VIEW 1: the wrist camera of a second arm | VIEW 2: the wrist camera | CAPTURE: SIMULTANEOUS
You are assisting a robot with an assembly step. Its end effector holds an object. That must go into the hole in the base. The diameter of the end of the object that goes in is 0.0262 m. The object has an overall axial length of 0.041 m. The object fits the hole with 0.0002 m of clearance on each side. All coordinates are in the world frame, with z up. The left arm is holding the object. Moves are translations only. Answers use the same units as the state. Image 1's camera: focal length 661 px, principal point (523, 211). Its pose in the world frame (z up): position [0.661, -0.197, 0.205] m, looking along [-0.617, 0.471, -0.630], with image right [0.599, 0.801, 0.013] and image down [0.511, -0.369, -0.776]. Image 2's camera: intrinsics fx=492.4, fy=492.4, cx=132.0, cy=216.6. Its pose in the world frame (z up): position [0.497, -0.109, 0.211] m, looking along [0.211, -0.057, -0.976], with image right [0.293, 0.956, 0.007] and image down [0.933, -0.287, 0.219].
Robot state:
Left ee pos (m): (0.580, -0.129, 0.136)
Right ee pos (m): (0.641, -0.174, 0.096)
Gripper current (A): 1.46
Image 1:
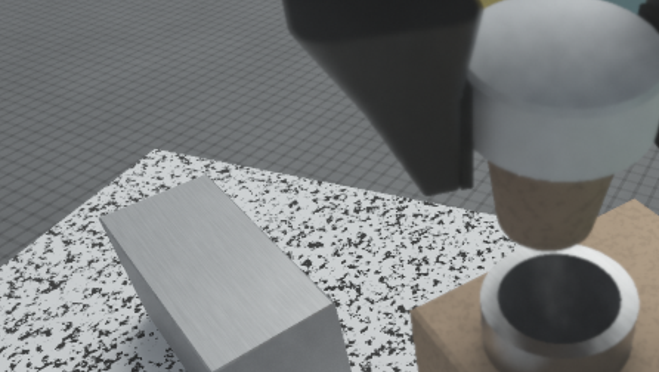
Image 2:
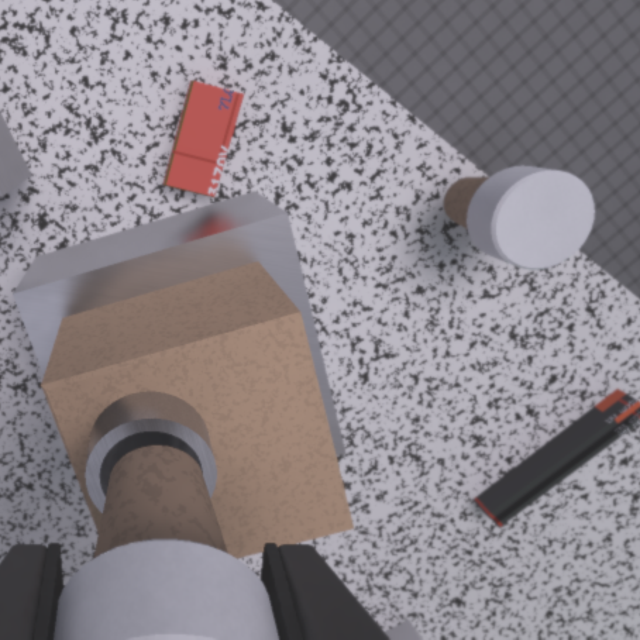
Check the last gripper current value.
1.46 A

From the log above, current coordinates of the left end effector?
(0.580, -0.129, 0.136)

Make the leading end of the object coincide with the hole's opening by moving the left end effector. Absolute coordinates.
(0.590, -0.133, 0.122)
